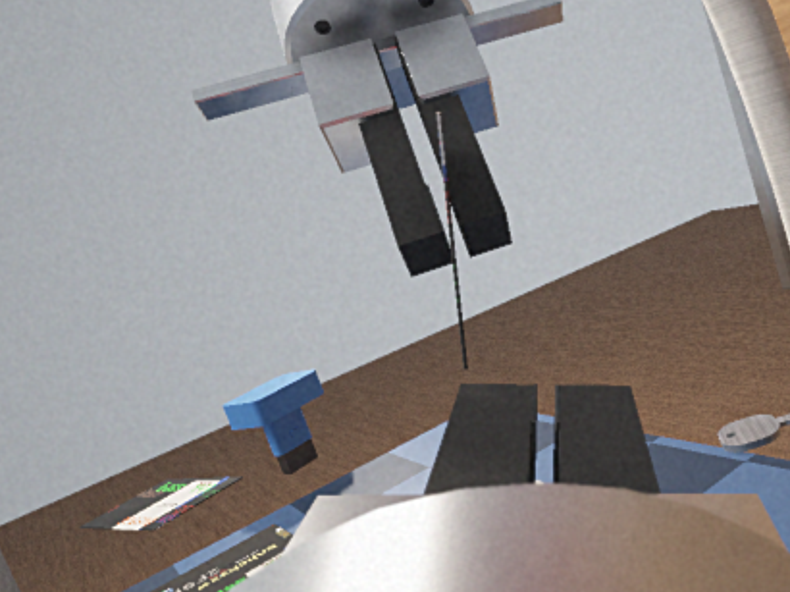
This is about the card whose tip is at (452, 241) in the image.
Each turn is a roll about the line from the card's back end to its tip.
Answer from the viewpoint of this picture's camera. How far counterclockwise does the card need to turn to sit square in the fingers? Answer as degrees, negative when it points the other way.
13

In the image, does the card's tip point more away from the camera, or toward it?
Toward

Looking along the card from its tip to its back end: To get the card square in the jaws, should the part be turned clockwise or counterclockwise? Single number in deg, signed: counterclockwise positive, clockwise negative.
13
